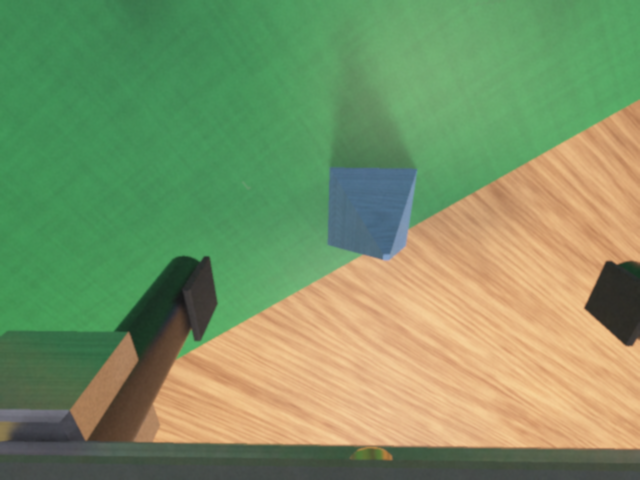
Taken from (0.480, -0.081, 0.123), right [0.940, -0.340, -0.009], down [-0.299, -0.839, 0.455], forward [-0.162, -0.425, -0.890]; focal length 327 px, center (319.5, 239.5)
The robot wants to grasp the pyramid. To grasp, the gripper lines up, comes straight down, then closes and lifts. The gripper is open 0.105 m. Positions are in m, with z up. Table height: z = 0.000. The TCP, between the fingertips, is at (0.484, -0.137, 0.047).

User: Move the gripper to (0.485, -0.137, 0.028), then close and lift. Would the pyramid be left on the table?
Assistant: No.

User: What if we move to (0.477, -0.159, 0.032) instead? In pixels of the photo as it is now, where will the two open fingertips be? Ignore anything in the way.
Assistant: (239, 310) and (538, 314)
